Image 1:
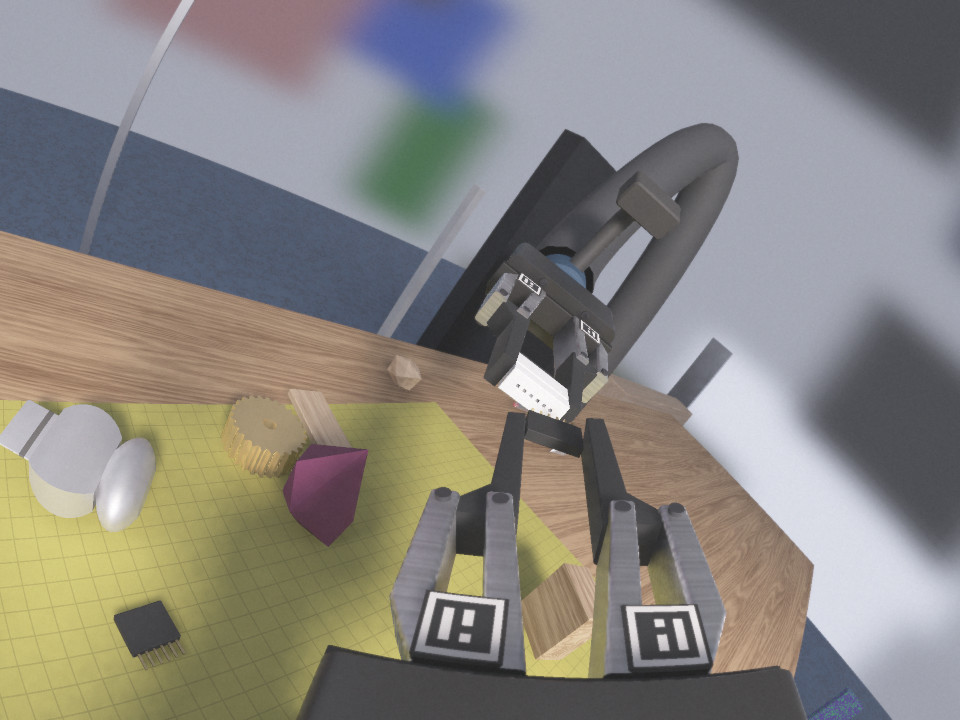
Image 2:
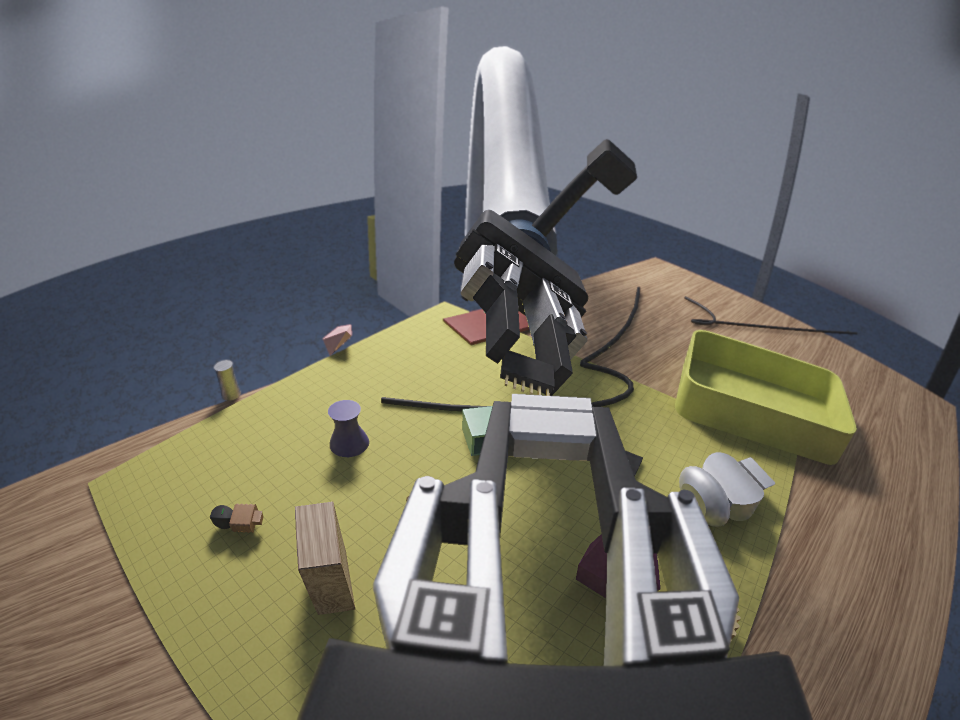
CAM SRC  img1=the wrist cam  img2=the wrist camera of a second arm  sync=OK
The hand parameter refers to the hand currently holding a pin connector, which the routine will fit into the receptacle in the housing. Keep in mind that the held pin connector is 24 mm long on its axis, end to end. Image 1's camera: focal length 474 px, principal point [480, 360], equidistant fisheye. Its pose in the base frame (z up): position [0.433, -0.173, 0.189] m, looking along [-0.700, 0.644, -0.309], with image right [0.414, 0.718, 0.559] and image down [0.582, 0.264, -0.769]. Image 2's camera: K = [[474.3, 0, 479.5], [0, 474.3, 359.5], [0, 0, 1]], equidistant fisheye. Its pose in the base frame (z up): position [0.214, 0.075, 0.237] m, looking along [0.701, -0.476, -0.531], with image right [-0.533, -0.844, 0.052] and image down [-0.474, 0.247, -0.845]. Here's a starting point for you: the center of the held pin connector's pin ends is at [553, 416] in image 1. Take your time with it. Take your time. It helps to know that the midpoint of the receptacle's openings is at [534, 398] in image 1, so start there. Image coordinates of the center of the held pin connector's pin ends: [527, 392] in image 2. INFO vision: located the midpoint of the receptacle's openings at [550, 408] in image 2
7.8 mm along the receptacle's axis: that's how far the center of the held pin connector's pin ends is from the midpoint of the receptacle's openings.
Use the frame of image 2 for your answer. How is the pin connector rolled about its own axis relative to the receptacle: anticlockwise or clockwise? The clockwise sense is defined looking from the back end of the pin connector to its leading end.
Anticlockwise
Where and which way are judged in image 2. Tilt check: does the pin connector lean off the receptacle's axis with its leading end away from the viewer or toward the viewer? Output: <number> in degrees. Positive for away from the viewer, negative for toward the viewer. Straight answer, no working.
0.0
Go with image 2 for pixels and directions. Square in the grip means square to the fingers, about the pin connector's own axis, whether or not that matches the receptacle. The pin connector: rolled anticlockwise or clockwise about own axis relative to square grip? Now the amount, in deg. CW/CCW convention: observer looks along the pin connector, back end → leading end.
Clockwise, 16.3°
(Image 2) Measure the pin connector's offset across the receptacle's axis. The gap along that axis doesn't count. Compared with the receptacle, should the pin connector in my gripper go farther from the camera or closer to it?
It should go farther from the camera.
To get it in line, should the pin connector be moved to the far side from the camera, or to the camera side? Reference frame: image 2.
To the far side from the camera, 2.1 mm.
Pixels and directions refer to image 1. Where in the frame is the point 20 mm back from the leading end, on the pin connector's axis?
[553, 439]
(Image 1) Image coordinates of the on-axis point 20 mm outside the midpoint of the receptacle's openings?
[532, 418]
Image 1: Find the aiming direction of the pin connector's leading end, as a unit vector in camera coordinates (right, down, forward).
[0.13, -0.31, 0.94]
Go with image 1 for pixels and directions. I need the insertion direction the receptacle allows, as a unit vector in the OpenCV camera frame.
[0.13, -0.31, 0.94]
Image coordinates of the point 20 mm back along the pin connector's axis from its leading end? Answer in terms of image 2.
[527, 365]
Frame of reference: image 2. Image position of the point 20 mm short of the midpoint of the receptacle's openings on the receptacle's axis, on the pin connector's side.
[548, 379]
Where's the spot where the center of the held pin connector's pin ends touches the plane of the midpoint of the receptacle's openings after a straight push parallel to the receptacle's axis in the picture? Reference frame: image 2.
[526, 403]
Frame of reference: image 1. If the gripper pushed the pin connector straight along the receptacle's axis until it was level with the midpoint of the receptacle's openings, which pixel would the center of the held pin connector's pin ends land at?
[552, 408]
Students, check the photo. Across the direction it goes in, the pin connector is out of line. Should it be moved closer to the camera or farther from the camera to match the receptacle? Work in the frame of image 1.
Closer
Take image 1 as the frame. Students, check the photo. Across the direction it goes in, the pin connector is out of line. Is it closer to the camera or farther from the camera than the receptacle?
Farther
